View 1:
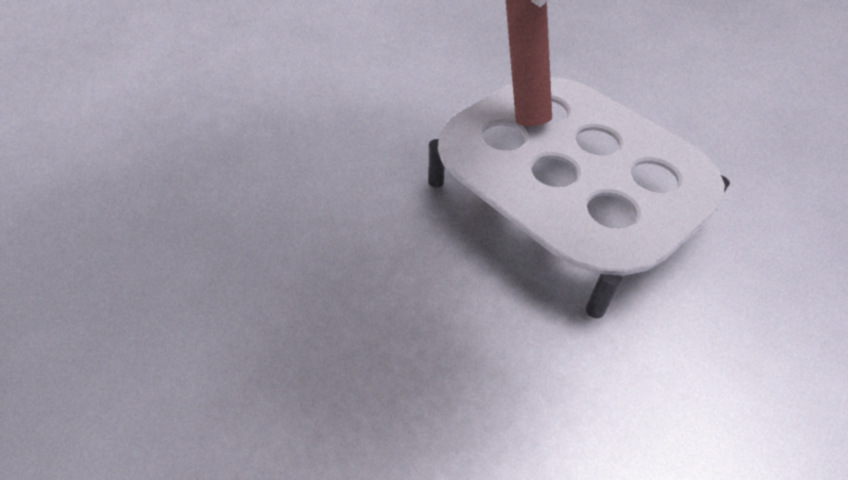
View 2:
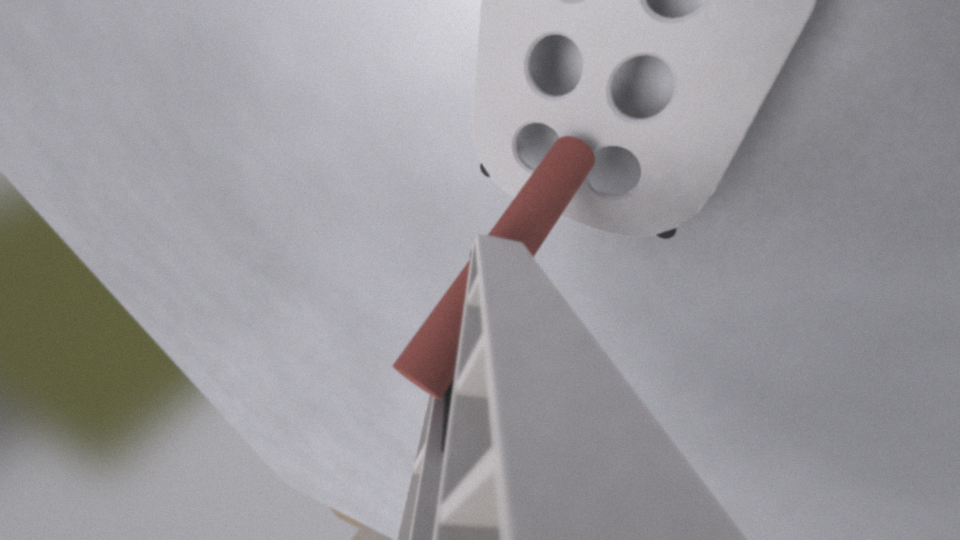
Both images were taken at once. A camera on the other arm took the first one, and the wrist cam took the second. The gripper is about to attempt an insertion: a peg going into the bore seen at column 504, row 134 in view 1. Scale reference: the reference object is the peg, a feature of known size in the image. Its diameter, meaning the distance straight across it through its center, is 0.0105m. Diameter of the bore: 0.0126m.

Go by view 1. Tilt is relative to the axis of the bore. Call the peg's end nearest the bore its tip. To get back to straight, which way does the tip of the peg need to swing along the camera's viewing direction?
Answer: Away from the camera

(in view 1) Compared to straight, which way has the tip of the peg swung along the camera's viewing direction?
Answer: Toward the camera

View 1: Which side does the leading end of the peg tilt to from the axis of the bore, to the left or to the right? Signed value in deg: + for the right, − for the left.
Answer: 14.2

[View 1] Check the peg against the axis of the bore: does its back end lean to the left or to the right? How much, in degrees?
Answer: Left, 14.2°
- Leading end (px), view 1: x=533, y=119
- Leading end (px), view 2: x=574, y=154
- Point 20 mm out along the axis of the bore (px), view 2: x=587, y=213
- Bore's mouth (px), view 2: x=612, y=173
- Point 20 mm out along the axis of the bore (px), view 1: x=513, y=73
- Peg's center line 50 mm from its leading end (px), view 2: x=452, y=329
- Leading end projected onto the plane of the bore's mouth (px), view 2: x=576, y=151
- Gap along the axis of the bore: 2.1 mm
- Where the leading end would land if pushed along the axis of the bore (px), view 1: x=532, y=125
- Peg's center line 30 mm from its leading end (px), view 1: x=526, y=9
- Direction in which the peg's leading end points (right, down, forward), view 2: [0.54, -0.76, 0.36]

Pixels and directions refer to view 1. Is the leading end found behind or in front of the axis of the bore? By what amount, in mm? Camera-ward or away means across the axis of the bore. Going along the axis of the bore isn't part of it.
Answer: Behind, 6.1 mm

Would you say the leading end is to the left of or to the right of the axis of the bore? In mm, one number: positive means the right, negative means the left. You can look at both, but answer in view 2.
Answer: -9.0

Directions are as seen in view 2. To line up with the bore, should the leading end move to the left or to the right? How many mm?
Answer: Right, 9.0 mm
